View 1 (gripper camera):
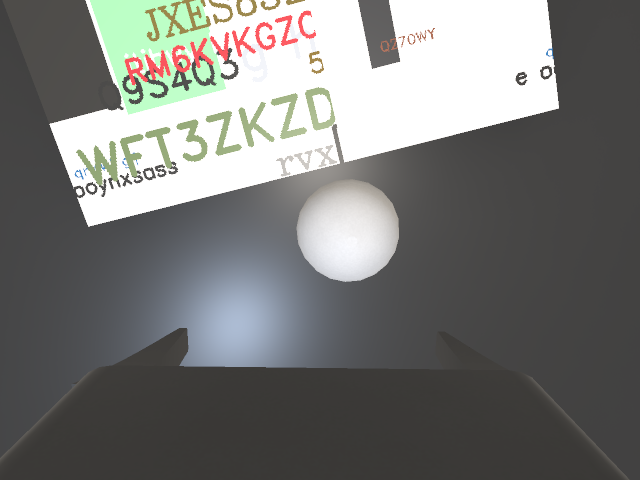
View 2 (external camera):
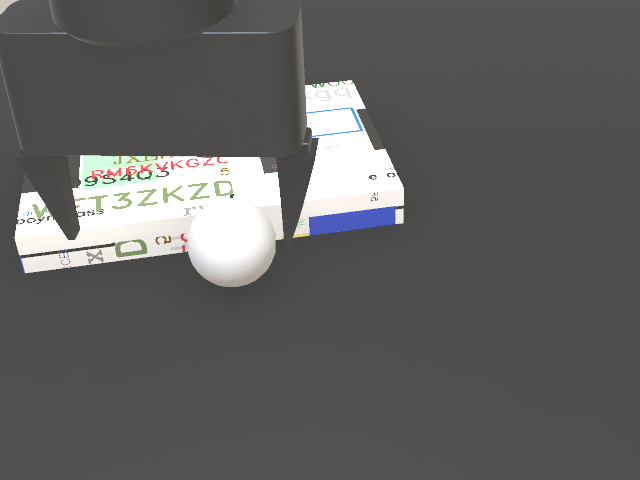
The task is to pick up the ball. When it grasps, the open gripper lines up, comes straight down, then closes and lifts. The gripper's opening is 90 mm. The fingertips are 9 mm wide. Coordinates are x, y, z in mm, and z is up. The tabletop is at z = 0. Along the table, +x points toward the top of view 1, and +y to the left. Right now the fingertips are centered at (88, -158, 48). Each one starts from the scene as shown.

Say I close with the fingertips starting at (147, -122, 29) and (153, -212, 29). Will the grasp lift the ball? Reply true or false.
false

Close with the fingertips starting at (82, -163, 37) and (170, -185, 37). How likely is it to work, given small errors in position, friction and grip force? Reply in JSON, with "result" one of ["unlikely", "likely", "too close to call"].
{"result": "unlikely"}

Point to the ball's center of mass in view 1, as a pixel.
(347, 230)

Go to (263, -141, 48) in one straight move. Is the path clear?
Yes.

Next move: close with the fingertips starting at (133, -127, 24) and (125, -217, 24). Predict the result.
It's held firmly, and lifts cleanly.

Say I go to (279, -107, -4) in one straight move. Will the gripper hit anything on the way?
Yes.

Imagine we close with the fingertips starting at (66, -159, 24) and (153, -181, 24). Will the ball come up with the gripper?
Yes.
